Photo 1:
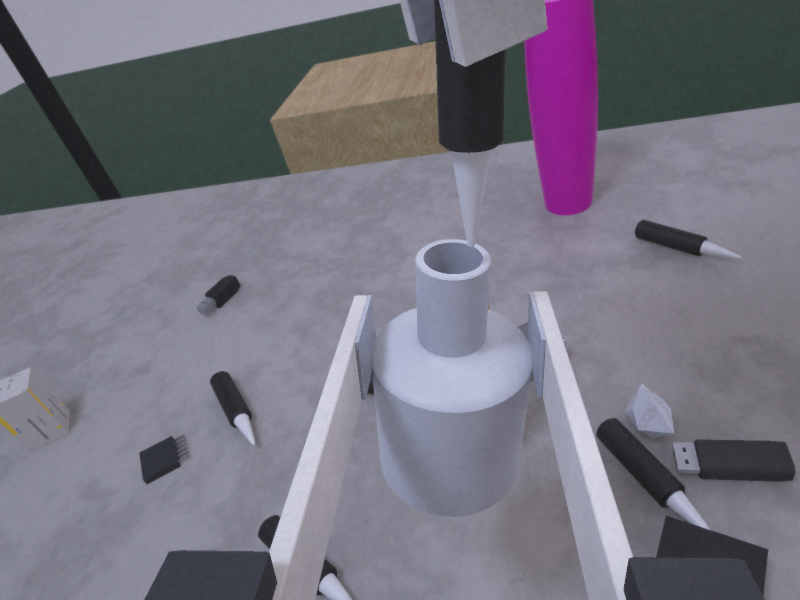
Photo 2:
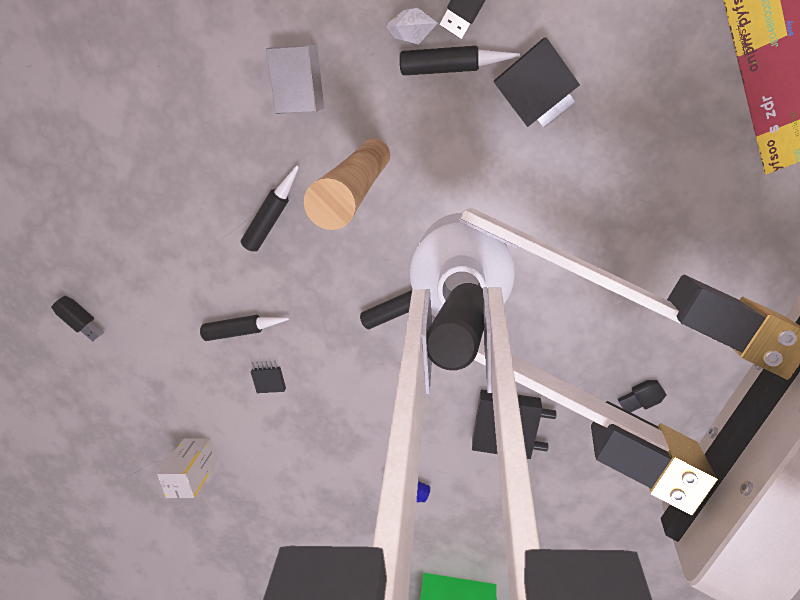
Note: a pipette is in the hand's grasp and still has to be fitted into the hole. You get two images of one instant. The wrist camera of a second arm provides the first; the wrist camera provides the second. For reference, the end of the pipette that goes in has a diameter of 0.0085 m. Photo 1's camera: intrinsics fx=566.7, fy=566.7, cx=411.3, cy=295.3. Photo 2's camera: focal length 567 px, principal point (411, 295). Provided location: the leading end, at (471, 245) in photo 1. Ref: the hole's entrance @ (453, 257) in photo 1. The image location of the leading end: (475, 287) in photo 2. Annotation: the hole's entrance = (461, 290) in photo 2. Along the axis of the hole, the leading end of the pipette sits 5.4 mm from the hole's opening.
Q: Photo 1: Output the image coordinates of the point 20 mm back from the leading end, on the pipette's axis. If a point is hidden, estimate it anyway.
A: (470, 156)
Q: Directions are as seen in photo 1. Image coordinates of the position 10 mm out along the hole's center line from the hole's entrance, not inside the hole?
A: (453, 219)
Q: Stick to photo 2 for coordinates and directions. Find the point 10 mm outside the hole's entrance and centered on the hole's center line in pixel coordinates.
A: (461, 297)
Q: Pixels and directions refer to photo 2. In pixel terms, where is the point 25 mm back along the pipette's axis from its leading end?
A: (468, 304)
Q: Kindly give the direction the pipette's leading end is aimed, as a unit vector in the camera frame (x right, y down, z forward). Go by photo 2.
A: [0.20, -0.22, 0.96]
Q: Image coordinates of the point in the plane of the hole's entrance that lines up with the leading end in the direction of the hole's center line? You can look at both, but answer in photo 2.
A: (475, 284)
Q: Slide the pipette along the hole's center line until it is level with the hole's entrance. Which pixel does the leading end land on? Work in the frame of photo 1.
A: (470, 265)
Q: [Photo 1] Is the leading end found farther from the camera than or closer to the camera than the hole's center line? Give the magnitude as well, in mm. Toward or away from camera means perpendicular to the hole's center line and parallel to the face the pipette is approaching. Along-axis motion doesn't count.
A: 3.2 mm closer
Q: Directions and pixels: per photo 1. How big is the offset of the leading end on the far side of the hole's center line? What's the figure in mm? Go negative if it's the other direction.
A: -3.2
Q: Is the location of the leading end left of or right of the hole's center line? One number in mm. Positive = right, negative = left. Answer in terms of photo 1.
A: +4.0
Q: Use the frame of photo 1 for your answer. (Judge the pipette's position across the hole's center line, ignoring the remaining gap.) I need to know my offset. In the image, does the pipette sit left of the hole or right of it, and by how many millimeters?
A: Right of it, 4.0 mm
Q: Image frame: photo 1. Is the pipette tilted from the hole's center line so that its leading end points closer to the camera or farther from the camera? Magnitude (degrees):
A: 6° closer
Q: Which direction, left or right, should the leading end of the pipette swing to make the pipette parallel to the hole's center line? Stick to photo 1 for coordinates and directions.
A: left
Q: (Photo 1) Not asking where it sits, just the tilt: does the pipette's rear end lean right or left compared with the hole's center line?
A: left
